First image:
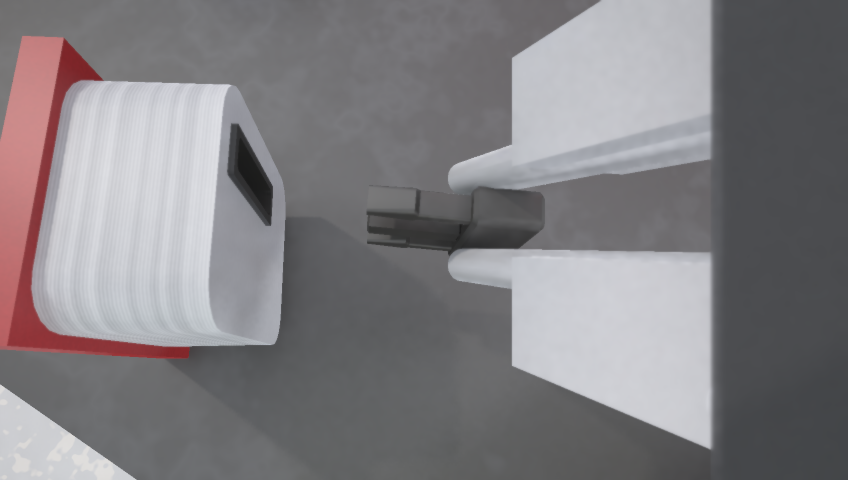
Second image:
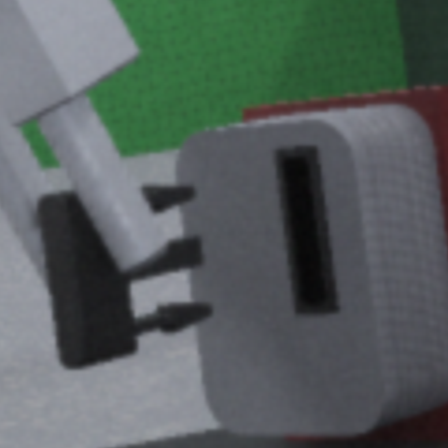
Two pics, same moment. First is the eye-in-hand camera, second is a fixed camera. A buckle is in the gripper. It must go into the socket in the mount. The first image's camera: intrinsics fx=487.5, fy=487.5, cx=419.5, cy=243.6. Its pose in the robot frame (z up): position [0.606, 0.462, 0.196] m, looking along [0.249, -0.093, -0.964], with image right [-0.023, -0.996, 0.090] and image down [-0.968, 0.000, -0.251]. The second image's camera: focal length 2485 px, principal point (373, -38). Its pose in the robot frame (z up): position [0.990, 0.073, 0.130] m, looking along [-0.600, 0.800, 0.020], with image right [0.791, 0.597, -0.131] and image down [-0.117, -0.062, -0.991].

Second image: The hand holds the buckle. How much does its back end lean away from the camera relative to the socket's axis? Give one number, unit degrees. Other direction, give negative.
5.4

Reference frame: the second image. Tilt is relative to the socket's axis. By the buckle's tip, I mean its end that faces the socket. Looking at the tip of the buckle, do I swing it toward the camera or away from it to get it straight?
Away

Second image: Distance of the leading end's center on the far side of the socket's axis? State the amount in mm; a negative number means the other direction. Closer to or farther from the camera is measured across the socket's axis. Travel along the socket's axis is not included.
8.7

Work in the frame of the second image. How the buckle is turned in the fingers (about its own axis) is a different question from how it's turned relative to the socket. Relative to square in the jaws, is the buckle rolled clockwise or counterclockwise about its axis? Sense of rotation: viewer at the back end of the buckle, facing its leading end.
clockwise
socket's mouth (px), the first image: (256, 181)
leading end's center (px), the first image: (368, 217)
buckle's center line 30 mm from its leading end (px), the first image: (492, 229)
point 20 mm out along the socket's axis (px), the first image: (342, 182)
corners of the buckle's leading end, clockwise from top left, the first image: (369, 184), (369, 222), (367, 244), (366, 210)
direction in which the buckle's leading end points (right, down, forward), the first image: [-0.99, -0.09, -0.08]
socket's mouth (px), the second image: (304, 231)
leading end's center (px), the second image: (194, 250)
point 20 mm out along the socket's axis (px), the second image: (245, 245)
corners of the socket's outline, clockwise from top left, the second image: (281, 157), (307, 155), (327, 305), (300, 306)
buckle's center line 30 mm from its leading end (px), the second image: (86, 276)
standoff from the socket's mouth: 26.3 mm
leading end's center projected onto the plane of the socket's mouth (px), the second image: (272, 232)
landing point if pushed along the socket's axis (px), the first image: (254, 216)
